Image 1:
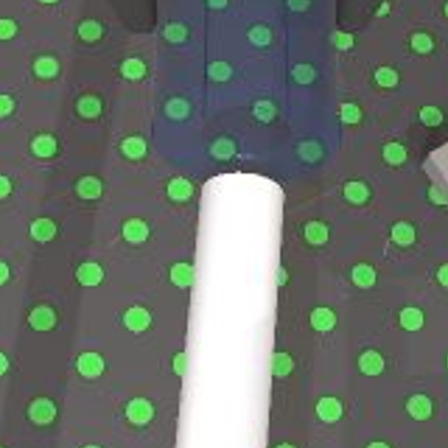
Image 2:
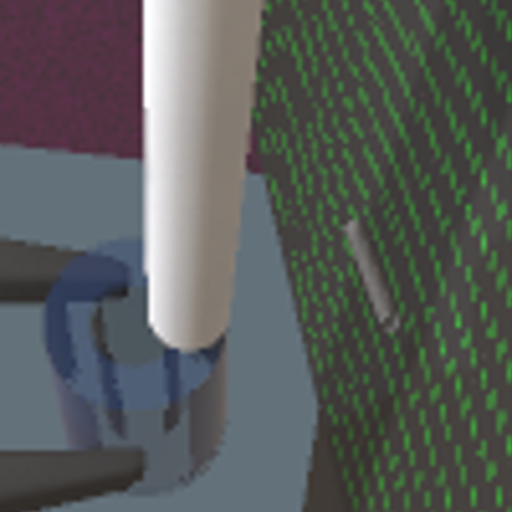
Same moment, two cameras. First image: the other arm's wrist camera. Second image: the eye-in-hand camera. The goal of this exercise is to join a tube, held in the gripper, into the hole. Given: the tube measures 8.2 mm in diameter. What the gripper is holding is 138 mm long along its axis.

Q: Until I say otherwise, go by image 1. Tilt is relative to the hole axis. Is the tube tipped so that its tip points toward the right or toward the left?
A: Its tip points toward the right.
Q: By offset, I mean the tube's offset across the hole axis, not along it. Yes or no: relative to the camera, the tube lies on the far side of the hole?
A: Yes
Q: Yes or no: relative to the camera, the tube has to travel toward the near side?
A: Yes
